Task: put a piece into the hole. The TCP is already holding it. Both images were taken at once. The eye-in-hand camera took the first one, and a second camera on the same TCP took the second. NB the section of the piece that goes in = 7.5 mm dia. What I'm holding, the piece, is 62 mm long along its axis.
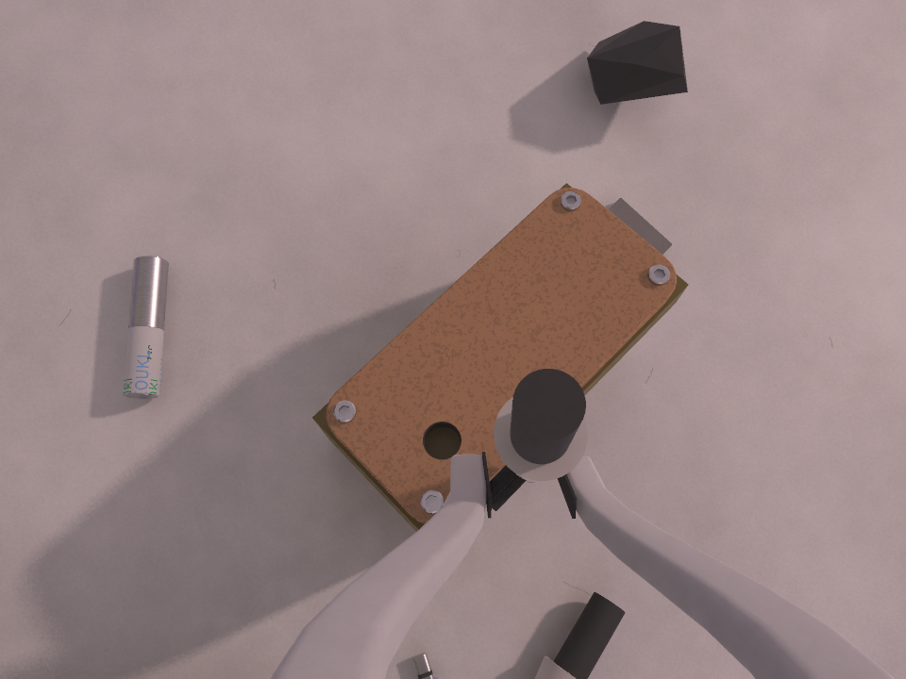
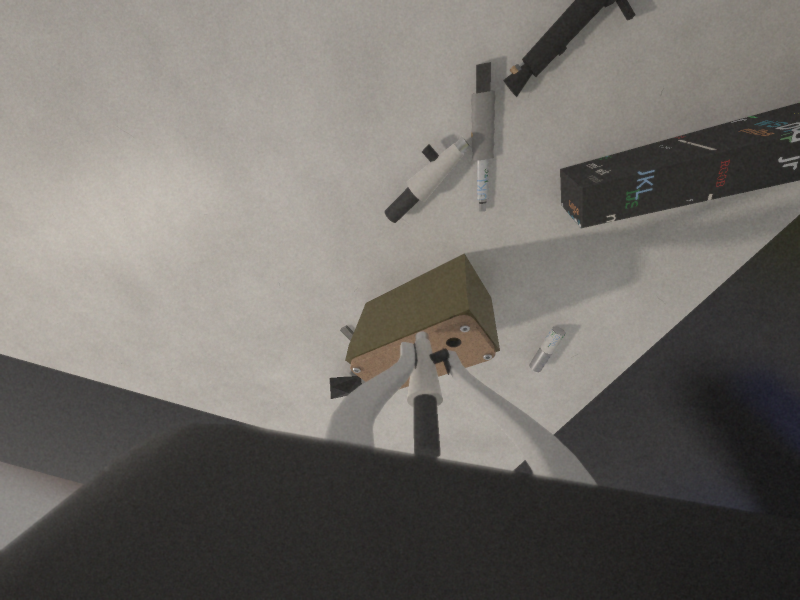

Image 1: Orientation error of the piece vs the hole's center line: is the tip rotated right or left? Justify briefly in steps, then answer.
Tip at (531, 466)
50 mm back along its center line: (544, 420)
If it were straight, that would be at (555, 414)
The difference has a component of 11.8 px left
At about 6.22 px/mm, that's 11.8 / 6.22 = 1.9 mm
Its rear end leans asin(1.9 / 50) = 2° that way, so its tip points right
Final answer: Right
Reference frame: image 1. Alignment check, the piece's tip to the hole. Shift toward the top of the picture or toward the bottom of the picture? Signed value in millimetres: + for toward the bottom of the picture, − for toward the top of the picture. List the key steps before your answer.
Tip at (531, 466), hole at (442, 440)
Gap along the axis ≈ 4.7 mm
Pushed straight in, it lands at (529, 469)
Its miss has a component of 29.4 px toward the bottom of the picture
Scale that way ≈ 4.3 px/mm
Offset = 29.4 / 4.3 = 6.8 mm
Final answer: -6.8
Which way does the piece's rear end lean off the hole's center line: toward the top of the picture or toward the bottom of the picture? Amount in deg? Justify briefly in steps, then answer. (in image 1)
Tip at (531, 466)
50 mm back along its center line: (544, 420)
If it were straight, that would be at (555, 414)
The difference has a component of 6.4 px toward the bottom of the picture
At about 6.07 px/mm, that's 6.4 / 6.07 = 1.1 mm
Its rear end leans asin(1.1 / 50) = 1° that way, so its tip points toward the top of the picture
Final answer: 1° down
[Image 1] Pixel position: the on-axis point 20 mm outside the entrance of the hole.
(438, 421)
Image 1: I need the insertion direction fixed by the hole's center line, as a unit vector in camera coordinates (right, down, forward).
[0.02, 0.33, 0.95]
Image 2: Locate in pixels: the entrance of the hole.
(453, 342)
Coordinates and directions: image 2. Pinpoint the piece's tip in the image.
(422, 335)
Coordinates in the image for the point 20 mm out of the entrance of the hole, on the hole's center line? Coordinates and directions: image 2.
(456, 371)
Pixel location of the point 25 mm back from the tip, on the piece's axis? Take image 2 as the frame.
(423, 374)
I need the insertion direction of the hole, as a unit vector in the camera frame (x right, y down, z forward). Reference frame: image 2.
[0.06, -0.68, 0.73]
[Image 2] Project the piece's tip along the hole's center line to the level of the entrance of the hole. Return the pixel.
(422, 329)
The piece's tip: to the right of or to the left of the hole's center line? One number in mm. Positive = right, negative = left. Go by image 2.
-17.6
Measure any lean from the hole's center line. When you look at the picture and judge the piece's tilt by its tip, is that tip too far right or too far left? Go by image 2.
The tip is too far left.
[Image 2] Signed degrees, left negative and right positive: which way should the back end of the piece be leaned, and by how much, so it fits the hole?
-2°
